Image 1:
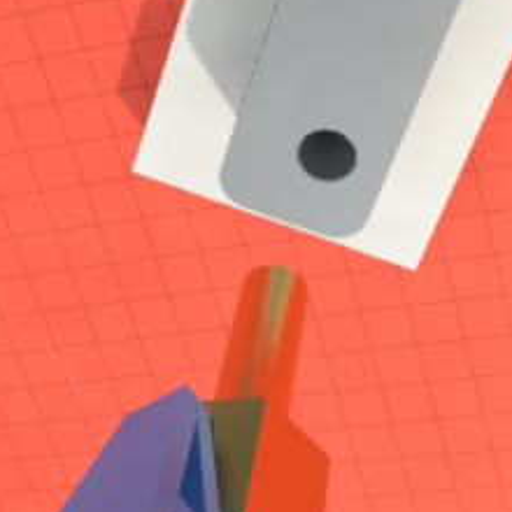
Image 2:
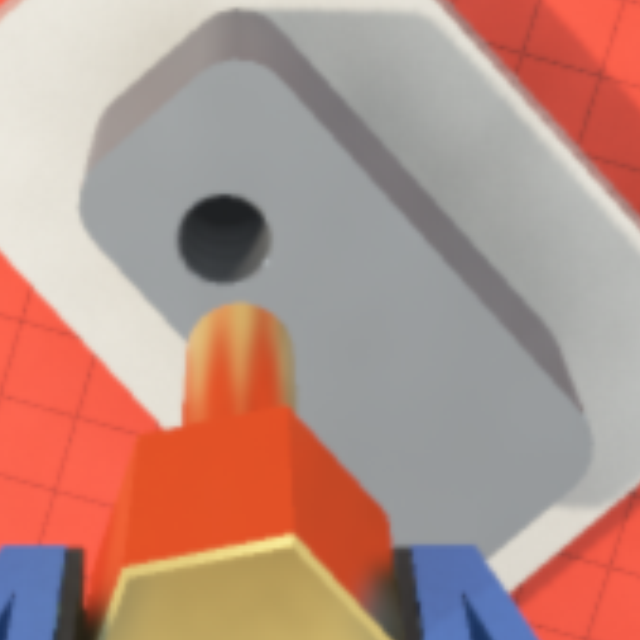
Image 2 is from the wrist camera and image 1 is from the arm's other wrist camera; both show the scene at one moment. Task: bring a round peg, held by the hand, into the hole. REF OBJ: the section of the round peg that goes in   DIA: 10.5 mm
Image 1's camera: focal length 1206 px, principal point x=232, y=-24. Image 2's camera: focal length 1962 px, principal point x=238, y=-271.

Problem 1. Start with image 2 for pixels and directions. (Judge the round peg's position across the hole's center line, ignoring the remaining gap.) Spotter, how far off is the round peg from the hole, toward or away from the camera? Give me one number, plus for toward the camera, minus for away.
+3.8 mm
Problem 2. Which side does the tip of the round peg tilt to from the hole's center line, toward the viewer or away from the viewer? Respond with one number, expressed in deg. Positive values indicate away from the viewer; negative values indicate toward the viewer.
0
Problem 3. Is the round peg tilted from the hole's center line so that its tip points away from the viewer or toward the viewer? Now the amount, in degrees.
0°
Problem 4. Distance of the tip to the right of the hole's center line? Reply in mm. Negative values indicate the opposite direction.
1.9
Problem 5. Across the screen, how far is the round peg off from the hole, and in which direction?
1.9 mm to the right
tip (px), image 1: x=275, y=292
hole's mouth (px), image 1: x=326, y=156
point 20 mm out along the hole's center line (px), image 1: x=315, y=216
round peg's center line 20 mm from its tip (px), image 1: x=256, y=381
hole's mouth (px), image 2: x=224, y=240
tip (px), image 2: x=240, y=355
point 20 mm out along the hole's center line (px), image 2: x=222, y=307
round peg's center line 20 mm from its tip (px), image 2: x=239, y=452
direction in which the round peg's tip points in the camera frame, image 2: [0.00, -0.10, 0.99]
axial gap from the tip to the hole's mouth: 41.1 mm
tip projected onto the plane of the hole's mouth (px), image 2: x=240, y=208
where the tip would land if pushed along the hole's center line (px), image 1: x=303, y=155
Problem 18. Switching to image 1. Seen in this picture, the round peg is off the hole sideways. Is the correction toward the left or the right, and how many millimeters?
Toward the right, 4.2 mm
